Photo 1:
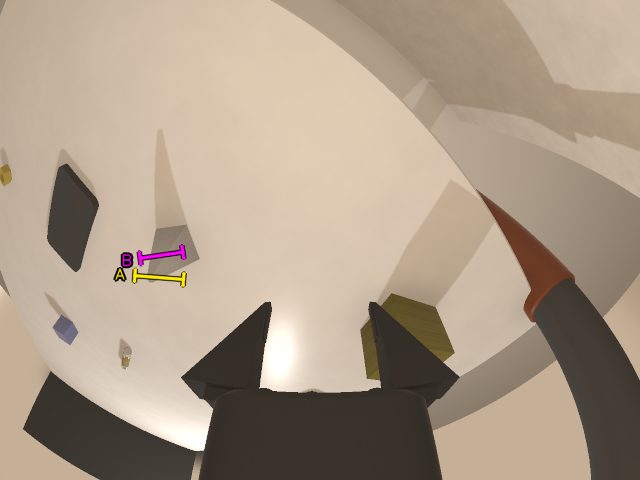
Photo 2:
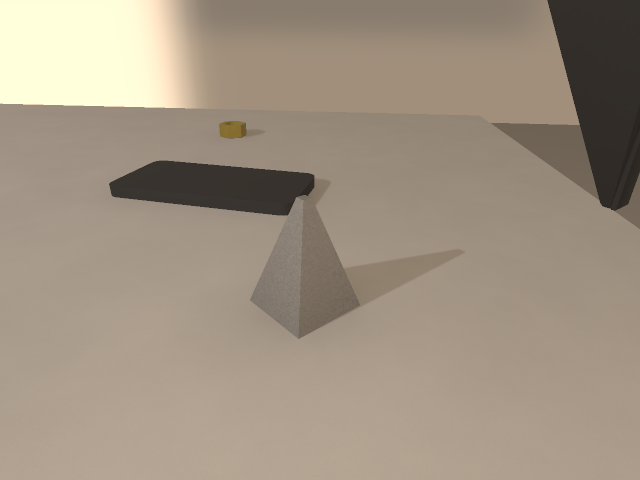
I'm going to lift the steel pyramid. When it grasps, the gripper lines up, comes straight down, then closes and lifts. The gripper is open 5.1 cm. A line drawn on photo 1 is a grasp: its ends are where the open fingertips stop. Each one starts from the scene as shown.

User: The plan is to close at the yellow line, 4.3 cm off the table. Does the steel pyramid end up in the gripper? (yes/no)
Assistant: yes

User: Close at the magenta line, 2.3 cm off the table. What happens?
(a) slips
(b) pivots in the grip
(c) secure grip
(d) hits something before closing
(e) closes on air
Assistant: c
